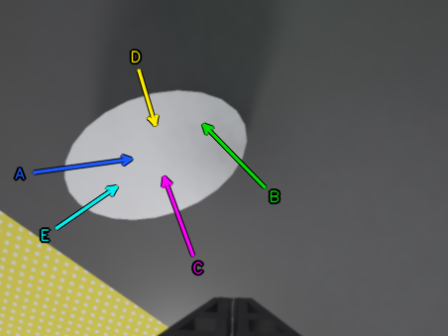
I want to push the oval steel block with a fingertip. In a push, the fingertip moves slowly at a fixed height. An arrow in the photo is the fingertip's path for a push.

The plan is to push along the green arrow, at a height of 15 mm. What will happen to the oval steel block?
It slides, and turns counterclockwise by about 35° (seen from above).
